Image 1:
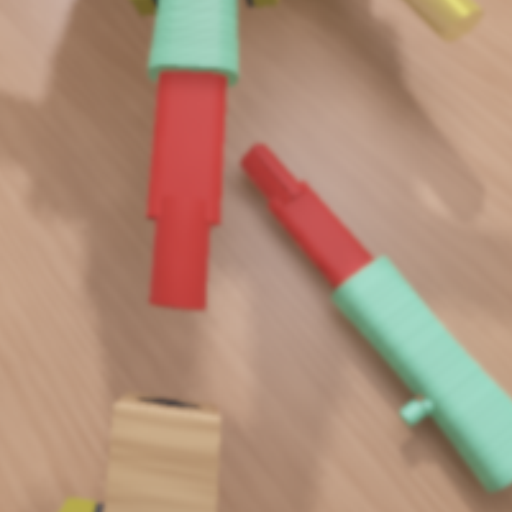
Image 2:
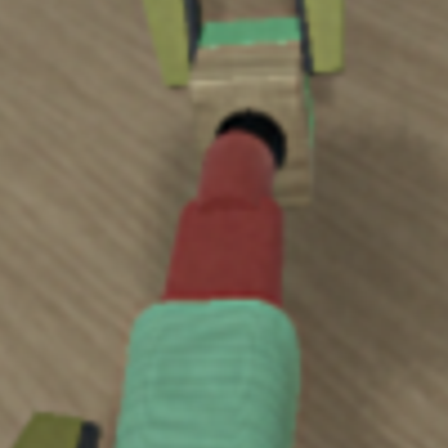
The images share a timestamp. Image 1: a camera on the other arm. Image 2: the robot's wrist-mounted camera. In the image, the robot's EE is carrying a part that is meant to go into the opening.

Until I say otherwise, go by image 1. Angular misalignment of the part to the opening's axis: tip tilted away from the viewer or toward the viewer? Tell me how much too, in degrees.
toward, 1 deg

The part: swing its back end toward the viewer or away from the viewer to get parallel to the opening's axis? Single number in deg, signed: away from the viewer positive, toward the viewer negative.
-1

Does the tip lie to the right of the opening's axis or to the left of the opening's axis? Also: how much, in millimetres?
right, 0.2 mm

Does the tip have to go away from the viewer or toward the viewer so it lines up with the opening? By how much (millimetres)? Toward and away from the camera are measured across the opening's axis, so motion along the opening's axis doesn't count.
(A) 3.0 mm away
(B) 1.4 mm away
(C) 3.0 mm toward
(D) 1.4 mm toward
A

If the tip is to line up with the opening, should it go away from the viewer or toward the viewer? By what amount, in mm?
away, 3.0 mm
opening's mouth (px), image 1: (168, 403)
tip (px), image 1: (177, 308)
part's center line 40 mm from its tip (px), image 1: (194, 54)
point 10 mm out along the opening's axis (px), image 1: (174, 328)
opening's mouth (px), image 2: (250, 145)
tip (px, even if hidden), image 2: (238, 166)
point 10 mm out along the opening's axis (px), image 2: (246, 180)
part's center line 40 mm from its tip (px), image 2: (211, 386)
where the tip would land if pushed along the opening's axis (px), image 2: (245, 122)
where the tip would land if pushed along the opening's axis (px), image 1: (170, 405)
